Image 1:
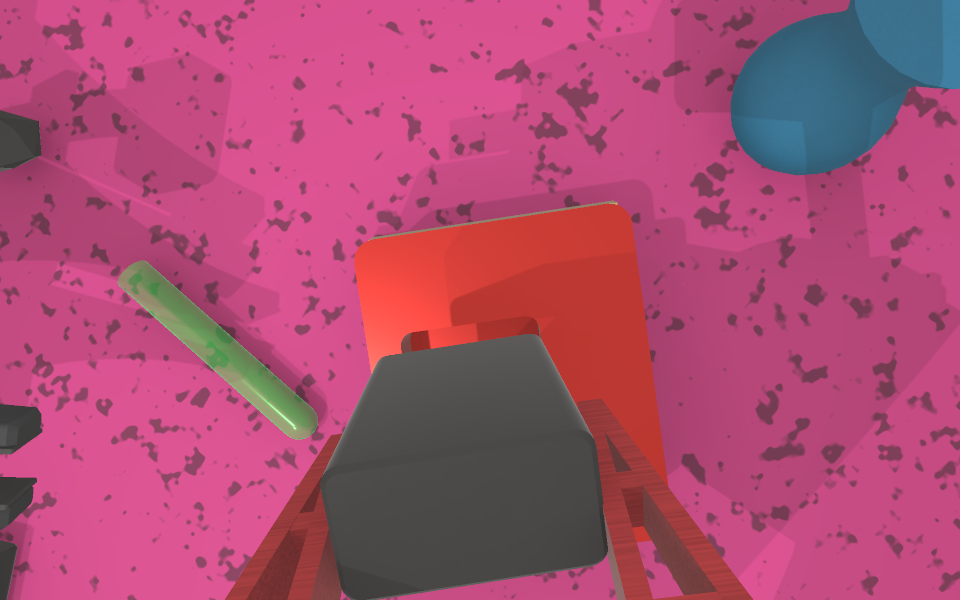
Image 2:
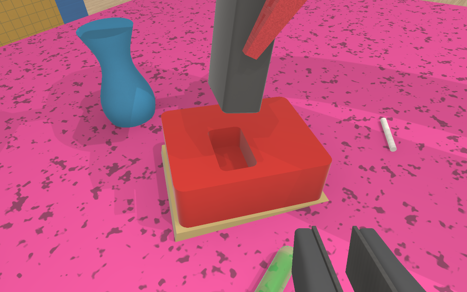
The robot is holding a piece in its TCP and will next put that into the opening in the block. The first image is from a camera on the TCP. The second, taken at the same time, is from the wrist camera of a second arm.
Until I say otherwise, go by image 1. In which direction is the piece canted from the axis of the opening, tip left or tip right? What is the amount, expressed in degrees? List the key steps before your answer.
Tip at (464,387)
50 mm back along its center line: (466,500)
If it were straight, that would be at (435,457)
The difference has a component of 30.3 px right
At about 7.31 px/mm, that's 30.3 / 7.31 = 4.1 mm
Its tail end leans asin(4.1 / 50) = 5° that way, so its tip points left
Final answer: 5° left
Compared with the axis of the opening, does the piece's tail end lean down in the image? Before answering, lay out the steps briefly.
Tip at (464,387)
50 mm back along its center line: (466,500)
If it were straight, that would be at (435,457)
The difference has a component of 44.2 px down in the image
At about 7.22 px/mm, that's 44.2 / 7.22 = 6.1 mm
Its tail end leans asin(6.1 / 50) = 7° that way, so its tip points up in the image
Final answer: yes
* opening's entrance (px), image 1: (473,363)
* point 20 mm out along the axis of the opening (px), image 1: (468,376)
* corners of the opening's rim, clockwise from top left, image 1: (398,334), (537,314), (549,393), (410,412)
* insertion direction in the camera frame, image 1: [0.05, -0.05, 1.00]
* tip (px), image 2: (232,96)
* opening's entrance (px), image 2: (231,147)
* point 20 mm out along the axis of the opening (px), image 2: (231,119)
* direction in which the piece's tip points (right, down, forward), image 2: [-0.14, 0.81, 0.56]
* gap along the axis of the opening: 34.2 mm
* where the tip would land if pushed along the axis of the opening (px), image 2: (230,146)
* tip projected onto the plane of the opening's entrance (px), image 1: (474,363)
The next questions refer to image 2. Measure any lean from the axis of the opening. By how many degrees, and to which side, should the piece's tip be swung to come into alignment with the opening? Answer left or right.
6 degrees, right
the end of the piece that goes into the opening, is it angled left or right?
left
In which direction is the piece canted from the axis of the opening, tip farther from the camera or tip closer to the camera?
closer
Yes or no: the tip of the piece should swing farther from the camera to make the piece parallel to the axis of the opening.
yes
